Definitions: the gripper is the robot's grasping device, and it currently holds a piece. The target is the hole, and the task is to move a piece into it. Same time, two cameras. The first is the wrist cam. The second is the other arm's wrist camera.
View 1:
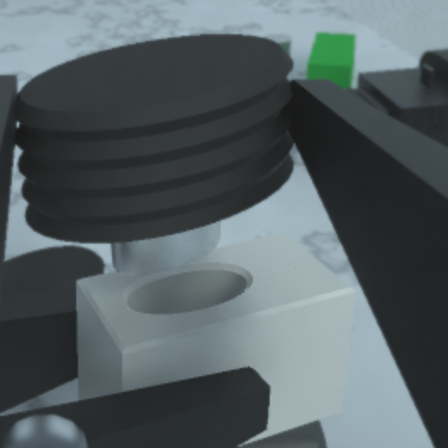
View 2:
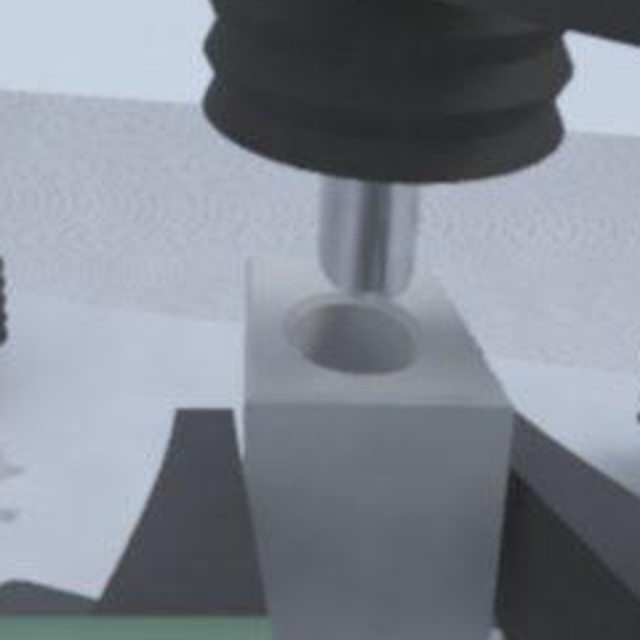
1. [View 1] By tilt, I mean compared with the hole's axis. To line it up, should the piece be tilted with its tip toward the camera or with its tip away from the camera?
Tilt it 3° with its tip toward the camera.

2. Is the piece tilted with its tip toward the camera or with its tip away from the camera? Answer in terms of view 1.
It's tilted 3° with its tip away from the camera.

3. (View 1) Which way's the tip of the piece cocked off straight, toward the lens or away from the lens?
Away

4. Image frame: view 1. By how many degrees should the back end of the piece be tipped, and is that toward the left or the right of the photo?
5°, toward the right.

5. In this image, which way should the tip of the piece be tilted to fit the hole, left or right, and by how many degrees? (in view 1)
Left, 5 degrees

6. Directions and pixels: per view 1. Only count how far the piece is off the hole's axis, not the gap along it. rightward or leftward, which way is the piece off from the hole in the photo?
leftward

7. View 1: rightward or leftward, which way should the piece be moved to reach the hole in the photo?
rightward

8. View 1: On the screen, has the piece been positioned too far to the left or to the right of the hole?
It has been positioned too far to the left.

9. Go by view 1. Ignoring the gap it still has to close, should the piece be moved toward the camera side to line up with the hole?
No

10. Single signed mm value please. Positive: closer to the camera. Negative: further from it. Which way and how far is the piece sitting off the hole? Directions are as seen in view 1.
2.3

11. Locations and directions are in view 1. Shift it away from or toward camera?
Away

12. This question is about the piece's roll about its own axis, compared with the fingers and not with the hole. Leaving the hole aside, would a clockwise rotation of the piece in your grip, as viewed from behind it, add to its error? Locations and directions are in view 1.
No
